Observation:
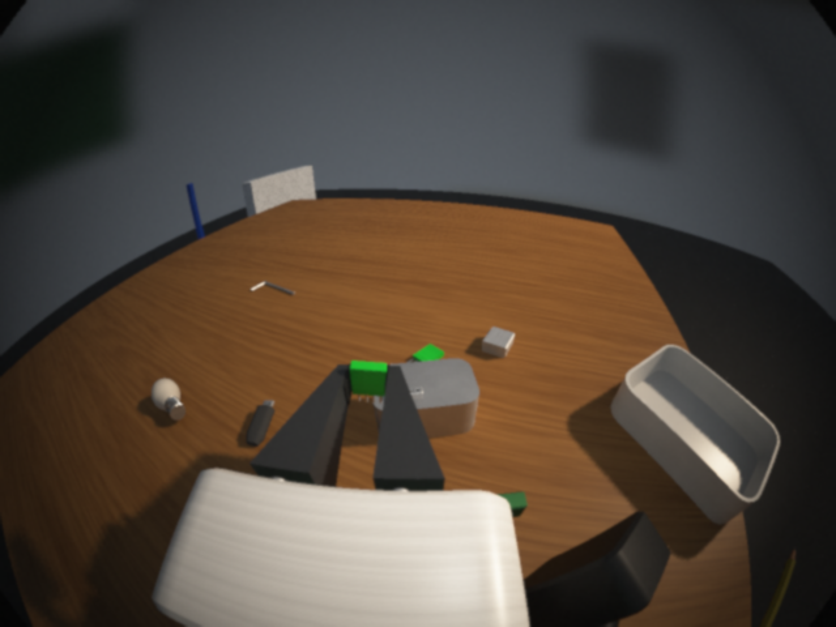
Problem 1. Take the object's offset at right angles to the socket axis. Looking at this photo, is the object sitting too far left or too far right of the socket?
It's sitting too far left.
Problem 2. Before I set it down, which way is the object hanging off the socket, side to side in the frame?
Left
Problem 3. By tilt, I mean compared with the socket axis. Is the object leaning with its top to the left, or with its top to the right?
Top to the right
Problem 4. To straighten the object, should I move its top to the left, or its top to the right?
Top to the left
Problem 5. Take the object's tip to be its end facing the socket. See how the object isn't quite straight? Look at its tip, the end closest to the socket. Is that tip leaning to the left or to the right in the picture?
Left
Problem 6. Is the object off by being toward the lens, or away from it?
Toward the lens, 15.6 mm.
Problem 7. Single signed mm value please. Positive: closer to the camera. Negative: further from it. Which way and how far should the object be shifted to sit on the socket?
-15.6
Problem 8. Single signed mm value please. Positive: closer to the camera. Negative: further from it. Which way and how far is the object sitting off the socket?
15.6
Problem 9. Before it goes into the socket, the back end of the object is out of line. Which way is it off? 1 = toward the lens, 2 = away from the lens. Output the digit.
1
